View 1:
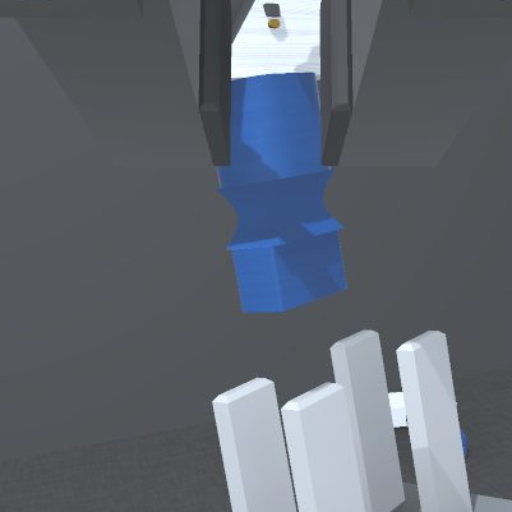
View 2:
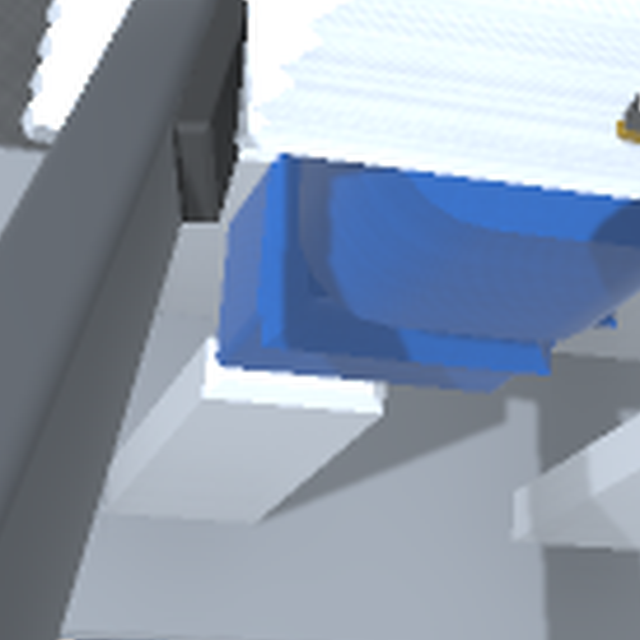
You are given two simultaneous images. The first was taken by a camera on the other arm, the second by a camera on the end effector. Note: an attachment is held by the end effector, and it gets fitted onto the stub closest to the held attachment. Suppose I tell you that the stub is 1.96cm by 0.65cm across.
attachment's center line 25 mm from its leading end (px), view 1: [280, 208]
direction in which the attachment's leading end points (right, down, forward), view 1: [0.17, 0.98, 0.10]
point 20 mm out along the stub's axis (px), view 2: [349, 321]
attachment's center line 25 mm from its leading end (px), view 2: [441, 226]
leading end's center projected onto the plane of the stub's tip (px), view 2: [299, 371]
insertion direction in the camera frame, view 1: [0.17, 0.98, 0.11]
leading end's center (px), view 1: [296, 300]
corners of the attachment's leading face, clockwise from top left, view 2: [228, 216], [500, 248], [497, 394], [213, 367]
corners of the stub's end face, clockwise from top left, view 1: [288, 401], [326, 382], [335, 383], [297, 402]
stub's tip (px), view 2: [300, 371]
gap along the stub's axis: 25.4 mm
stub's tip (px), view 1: [312, 392]
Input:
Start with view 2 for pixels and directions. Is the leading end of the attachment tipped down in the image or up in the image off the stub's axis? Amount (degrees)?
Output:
0°
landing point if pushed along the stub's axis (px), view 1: [312, 392]
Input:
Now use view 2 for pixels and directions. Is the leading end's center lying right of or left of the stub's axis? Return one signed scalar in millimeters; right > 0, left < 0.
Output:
-0.1
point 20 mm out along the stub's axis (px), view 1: [300, 320]
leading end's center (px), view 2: [363, 305]
